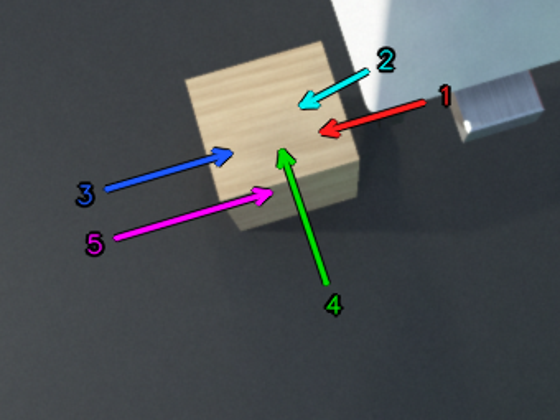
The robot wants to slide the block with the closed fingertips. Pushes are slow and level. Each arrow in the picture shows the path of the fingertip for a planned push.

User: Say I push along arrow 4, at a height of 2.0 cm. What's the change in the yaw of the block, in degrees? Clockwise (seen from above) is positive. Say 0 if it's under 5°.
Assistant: 0
